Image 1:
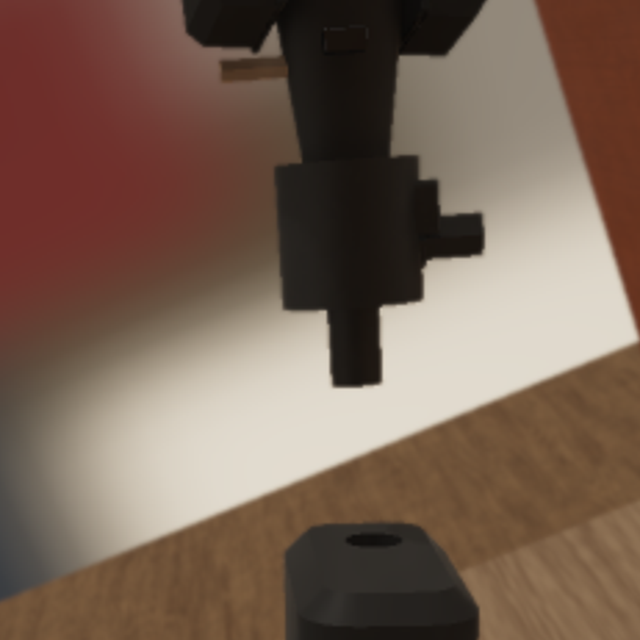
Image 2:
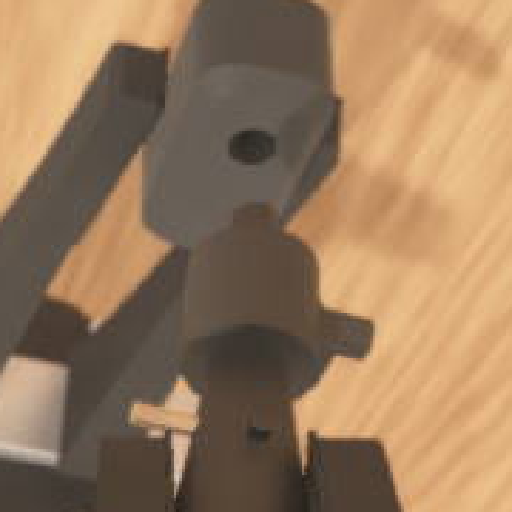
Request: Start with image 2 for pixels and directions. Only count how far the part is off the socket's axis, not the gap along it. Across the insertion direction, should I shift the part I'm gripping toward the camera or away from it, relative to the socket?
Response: I should shift it away from the camera.
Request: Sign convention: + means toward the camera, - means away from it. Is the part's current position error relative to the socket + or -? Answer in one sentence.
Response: The error is +.
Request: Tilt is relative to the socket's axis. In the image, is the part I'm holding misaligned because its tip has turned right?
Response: Yes
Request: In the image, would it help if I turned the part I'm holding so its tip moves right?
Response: No
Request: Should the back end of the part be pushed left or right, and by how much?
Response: Right, 2.3°
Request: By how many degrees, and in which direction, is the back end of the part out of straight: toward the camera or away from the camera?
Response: 3.4°, toward the camera
